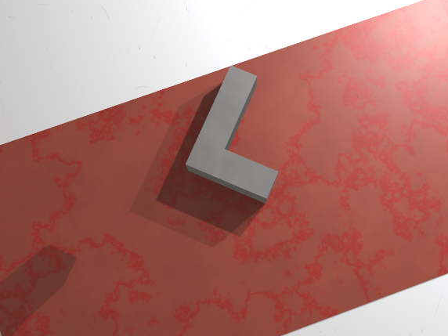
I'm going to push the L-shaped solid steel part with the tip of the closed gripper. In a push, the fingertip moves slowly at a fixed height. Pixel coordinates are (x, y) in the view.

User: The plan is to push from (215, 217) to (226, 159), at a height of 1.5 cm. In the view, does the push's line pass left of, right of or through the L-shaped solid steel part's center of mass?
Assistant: Through it

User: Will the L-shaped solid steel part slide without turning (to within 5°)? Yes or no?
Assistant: Yes
